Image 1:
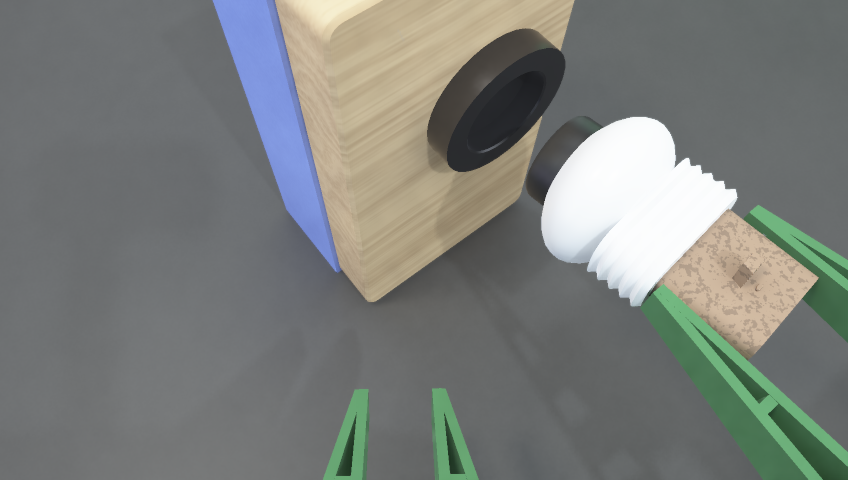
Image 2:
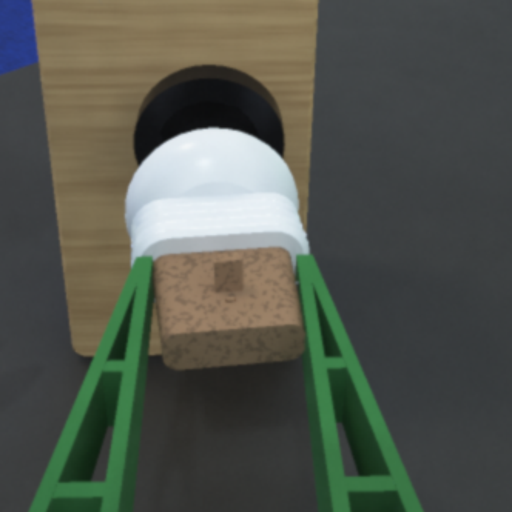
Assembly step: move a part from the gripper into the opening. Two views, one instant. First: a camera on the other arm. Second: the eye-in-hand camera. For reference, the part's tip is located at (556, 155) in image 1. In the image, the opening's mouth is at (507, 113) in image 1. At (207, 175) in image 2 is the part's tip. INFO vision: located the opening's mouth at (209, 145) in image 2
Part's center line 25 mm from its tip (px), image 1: (648, 222)
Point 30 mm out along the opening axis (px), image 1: (598, 201)
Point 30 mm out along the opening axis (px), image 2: (207, 221)
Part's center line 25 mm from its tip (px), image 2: (217, 238)
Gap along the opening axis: 16.3 mm
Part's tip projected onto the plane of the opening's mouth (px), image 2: (208, 137)
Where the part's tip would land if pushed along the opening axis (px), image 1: (507, 108)

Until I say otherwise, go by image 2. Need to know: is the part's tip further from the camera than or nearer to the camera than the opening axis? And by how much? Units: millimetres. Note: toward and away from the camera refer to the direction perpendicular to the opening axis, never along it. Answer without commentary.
2.1 mm nearer

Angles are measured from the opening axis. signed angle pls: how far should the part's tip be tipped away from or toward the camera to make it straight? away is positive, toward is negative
-5°

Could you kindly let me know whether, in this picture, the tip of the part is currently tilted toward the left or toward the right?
The tip is tilted toward the left.

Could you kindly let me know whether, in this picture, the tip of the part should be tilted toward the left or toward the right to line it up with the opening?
The tip should be tilted toward the right.
